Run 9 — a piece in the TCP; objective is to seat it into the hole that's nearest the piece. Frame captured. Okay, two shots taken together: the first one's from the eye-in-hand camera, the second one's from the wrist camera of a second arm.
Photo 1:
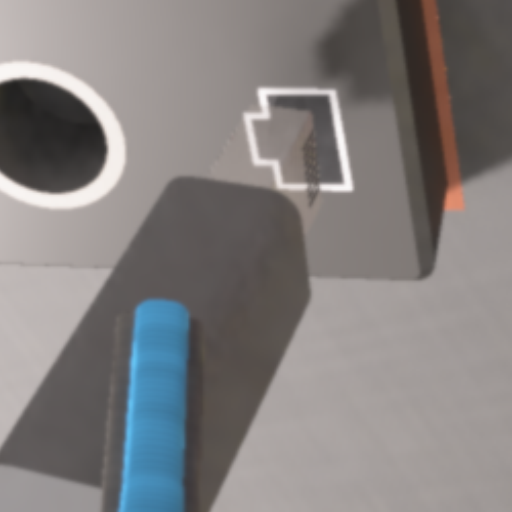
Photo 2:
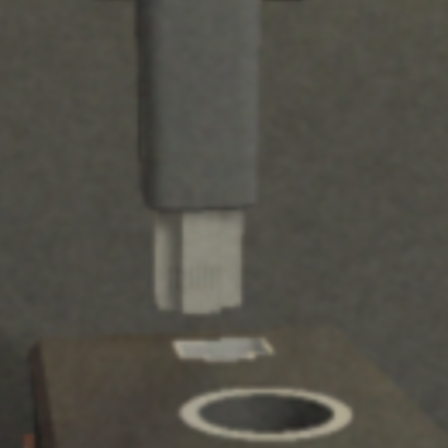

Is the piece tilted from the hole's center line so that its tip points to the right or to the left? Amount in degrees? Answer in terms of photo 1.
Right, 7.9°
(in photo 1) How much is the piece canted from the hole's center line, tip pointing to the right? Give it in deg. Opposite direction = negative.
7.9
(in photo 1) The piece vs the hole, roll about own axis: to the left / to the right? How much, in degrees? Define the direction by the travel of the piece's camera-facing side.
Right, 2.4°
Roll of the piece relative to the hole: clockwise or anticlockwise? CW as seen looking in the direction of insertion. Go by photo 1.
Clockwise
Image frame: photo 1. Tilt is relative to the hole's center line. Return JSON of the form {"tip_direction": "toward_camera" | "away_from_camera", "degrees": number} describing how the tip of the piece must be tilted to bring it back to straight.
{"tip_direction": "away_from_camera", "degrees": 1.6}
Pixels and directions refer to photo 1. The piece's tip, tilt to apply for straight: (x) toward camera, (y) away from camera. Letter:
y
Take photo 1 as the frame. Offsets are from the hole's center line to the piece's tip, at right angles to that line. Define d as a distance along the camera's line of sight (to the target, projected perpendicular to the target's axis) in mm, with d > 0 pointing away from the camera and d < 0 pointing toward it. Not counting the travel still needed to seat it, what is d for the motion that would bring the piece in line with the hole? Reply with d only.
3.4
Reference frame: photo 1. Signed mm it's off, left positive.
1.4 mm
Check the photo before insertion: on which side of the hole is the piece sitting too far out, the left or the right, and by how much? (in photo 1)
The left, 1.4 mm
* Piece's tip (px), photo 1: (288, 151)
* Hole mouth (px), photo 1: (305, 139)
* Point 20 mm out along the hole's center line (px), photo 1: (270, 261)
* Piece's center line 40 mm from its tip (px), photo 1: (139, 421)
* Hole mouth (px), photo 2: (223, 347)
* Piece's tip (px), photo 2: (197, 300)
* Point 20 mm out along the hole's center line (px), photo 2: (223, 207)
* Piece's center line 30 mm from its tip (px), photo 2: (196, 82)
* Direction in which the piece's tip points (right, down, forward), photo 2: [0.01, 0.86, 0.52]
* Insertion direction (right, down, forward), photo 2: [0.00, 0.92, 0.39]
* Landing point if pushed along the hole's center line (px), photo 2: (197, 349)
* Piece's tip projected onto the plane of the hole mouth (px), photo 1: (300, 112)
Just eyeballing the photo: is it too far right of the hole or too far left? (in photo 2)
It's too far left.
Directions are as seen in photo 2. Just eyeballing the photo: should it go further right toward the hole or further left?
It should go further right.
